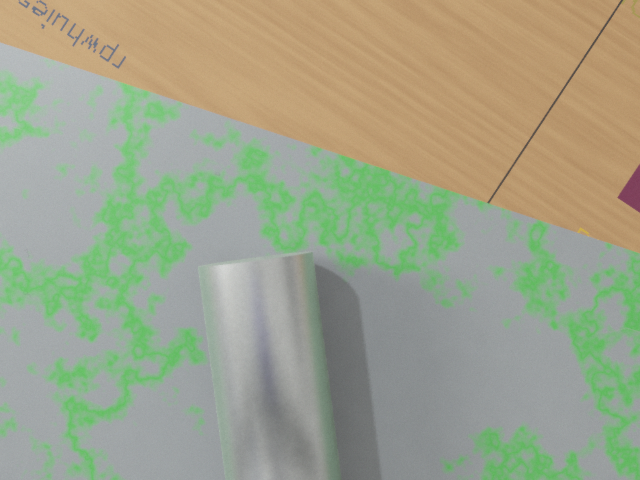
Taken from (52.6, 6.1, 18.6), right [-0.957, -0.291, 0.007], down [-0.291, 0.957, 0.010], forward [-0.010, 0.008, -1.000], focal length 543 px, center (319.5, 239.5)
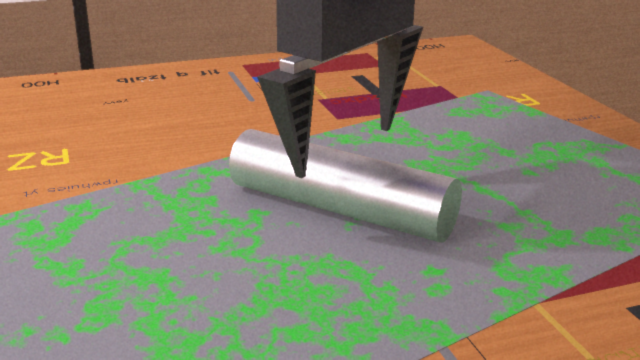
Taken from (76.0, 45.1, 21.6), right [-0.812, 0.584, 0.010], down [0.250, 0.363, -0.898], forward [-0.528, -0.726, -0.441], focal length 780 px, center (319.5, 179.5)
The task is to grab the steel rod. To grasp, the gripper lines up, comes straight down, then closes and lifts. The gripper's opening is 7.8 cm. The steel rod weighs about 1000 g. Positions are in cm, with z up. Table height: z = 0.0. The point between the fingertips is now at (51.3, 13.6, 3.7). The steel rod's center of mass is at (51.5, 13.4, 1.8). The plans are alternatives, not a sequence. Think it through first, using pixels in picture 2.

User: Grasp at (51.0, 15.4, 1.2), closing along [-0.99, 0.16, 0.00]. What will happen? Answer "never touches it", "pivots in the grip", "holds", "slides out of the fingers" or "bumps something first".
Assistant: Open fingertips: (305, 216) and (426, 188)
Their height above the table: 1.2 cm
Way in: clear.
The fingers overlap it by 2.3 cm from their tips.
Width at the pads: 4.4 cm
Once gripped, the pads press on it about 30° from head-on.
Weight: about 1000 g
Center of mass: (341, 182), 2.3 cm horizontally from the middle of where it's gripped
That's more twist than the pads can resist.
Answer: pivots in the grip

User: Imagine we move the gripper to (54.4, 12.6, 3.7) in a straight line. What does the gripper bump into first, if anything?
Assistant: Path of the gripper's tip: (346, 151) to (291, 158)
Height above the table: 3.7 cm to 3.7 cm
Nothing is in the way.
Answer: Nothing
